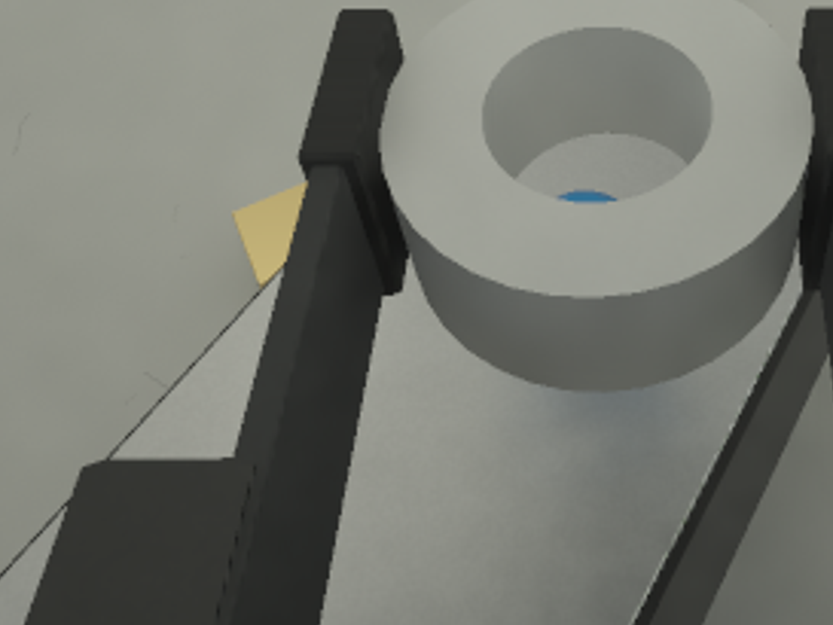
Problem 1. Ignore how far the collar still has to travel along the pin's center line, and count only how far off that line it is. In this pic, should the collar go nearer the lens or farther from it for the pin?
Farther
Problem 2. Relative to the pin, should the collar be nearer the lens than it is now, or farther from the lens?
Farther
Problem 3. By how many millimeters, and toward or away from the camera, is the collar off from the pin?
14.4 mm toward the camera.
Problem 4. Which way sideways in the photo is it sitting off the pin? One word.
right
